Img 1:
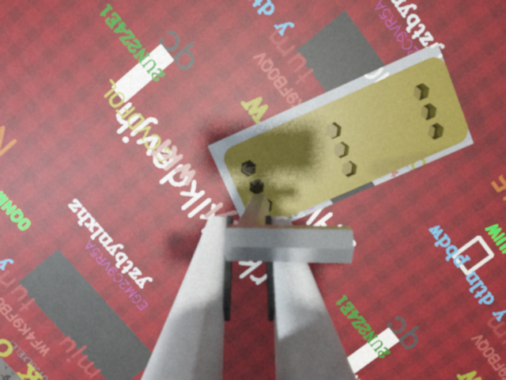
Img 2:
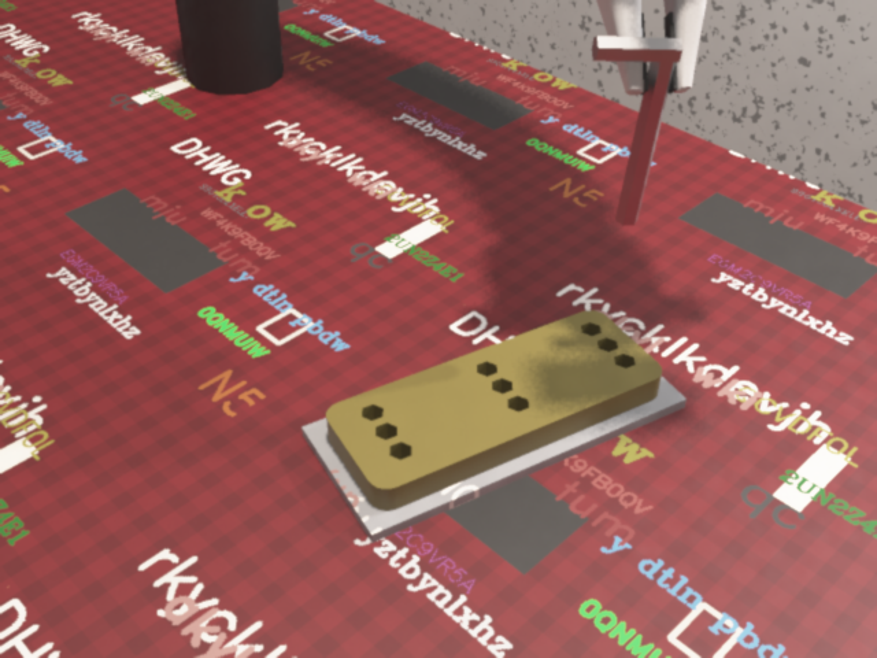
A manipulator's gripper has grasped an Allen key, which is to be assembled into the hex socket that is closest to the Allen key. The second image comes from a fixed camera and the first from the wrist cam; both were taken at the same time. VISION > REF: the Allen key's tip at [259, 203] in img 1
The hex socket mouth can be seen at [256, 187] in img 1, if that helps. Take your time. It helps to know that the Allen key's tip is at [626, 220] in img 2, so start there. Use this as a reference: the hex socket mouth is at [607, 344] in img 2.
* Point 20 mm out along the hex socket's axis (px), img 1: [257, 191]
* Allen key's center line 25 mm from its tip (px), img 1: [256, 211]
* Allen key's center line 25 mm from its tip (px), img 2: [637, 170]
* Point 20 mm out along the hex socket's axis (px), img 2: [612, 311]
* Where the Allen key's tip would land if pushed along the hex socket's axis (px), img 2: [608, 346]
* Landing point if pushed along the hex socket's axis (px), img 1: [256, 185]
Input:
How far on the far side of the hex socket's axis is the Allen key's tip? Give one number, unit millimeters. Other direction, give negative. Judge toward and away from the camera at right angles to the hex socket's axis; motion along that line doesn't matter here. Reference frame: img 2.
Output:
-1.1
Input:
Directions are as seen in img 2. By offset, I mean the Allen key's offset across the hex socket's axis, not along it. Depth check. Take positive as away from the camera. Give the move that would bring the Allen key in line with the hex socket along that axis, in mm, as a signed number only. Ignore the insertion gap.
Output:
+1.1
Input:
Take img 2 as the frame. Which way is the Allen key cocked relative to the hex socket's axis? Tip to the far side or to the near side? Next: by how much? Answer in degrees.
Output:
0°
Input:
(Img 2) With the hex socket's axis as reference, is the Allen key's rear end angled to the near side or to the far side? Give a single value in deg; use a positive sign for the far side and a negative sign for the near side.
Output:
0
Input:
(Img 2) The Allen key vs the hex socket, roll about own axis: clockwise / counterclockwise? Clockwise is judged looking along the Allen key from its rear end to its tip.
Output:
Clockwise
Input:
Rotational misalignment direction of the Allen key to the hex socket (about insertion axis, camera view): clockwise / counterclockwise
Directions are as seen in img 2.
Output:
clockwise
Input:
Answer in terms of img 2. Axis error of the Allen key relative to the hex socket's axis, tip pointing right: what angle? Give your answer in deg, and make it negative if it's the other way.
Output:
-4
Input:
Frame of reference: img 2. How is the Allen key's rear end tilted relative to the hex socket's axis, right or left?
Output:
Right
